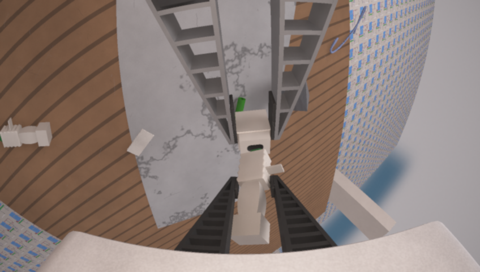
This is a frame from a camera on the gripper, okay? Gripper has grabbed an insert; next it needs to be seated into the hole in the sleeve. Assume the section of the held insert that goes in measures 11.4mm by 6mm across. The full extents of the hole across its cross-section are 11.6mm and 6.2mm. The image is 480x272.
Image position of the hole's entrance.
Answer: (255, 147)

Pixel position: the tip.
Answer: (256, 151)

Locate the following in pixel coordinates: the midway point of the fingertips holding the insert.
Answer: (254, 181)

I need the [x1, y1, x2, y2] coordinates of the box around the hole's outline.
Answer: [247, 144, 262, 151]

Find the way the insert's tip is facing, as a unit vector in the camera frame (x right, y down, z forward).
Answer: [0.11, -0.69, 0.72]

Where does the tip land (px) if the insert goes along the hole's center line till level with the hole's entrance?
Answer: (255, 143)

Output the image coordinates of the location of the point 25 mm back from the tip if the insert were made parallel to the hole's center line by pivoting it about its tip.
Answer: (260, 180)

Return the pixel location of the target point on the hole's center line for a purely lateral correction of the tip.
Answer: (256, 155)

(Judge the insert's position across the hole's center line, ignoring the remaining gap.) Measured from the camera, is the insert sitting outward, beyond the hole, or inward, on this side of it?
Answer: Inward

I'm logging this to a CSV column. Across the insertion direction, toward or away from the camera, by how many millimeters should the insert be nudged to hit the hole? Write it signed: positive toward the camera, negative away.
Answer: -5

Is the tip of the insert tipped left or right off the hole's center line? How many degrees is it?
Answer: 10 degrees right

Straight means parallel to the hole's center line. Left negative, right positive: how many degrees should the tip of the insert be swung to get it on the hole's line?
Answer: -10°

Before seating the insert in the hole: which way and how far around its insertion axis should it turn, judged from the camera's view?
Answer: clockwise 19°

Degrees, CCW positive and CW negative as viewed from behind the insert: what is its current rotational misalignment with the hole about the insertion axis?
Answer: 19°

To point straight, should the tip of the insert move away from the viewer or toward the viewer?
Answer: toward

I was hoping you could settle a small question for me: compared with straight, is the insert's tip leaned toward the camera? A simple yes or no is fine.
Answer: No

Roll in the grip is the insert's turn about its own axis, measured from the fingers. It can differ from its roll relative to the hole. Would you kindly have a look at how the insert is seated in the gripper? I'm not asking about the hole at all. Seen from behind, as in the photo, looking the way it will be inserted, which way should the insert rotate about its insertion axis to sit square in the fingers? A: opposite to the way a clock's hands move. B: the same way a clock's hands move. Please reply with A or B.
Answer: B

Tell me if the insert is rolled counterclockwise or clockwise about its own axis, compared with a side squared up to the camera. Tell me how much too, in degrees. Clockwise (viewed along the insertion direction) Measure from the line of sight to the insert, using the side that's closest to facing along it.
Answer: 23 degrees counterclockwise

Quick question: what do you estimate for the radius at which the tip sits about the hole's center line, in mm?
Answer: 5
